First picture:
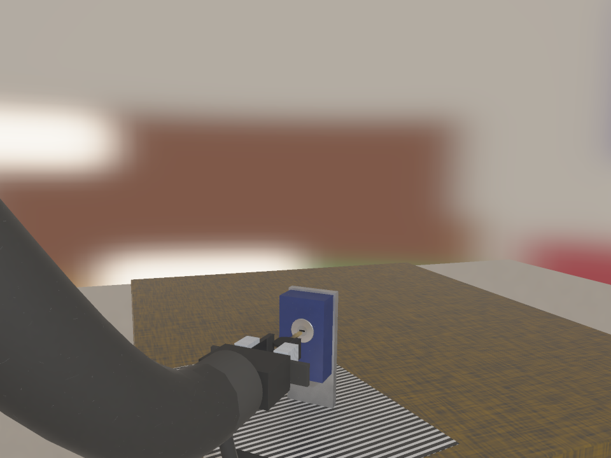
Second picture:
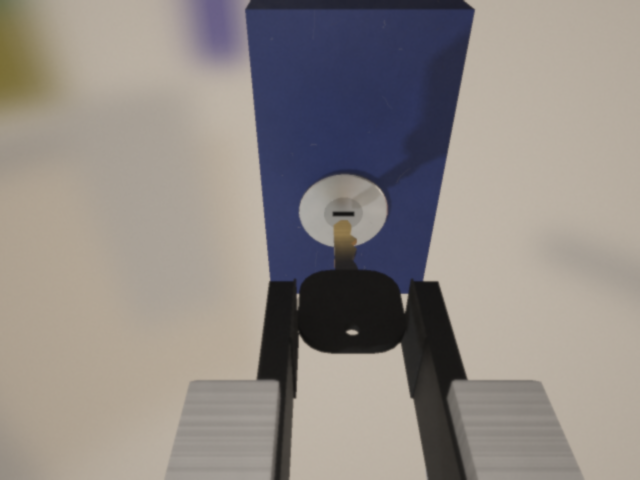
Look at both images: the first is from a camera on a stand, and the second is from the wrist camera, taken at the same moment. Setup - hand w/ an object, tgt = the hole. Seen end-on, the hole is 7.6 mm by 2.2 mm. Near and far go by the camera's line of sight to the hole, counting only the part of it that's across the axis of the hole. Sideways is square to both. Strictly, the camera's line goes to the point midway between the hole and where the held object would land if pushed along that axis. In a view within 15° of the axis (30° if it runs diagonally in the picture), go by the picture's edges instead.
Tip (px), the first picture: (300, 332)
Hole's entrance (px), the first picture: (302, 330)
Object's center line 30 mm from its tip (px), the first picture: (289, 339)
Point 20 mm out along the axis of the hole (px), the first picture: (295, 335)
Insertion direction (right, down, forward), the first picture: [0.40, -0.11, 0.91]
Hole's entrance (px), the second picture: (343, 213)
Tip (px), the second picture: (344, 222)
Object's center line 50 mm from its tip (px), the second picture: (352, 339)
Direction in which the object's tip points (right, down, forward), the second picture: [0.00, -0.61, 0.79]
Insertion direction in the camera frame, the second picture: [0.00, -0.62, 0.79]
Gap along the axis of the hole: 4.9 mm
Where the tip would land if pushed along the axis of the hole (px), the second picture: (343, 213)
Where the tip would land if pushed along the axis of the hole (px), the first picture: (302, 330)
